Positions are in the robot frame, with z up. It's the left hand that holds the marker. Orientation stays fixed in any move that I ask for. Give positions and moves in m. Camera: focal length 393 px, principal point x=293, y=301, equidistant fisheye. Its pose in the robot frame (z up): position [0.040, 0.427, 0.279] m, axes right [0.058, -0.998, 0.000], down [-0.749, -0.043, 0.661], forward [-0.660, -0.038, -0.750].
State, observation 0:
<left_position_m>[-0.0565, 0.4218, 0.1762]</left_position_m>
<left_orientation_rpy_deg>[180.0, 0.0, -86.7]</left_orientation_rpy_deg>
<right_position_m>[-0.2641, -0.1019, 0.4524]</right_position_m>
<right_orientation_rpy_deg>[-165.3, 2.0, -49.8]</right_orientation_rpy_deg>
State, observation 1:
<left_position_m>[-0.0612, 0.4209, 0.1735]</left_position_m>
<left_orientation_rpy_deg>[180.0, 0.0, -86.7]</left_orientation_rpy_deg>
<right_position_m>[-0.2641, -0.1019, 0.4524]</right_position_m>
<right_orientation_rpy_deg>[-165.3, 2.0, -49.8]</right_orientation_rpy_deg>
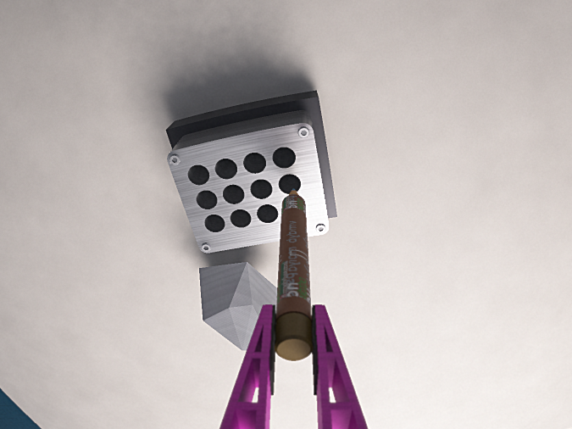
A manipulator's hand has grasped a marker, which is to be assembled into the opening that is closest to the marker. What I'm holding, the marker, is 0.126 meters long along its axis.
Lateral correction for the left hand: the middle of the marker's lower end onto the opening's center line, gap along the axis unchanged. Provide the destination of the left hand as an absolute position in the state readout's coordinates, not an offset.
[-0.0611, 0.4234, 0.1735]
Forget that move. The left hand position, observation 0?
[-0.0565, 0.4218, 0.1762]
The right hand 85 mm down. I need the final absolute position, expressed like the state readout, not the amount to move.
[-0.2641, -0.1019, 0.3674]
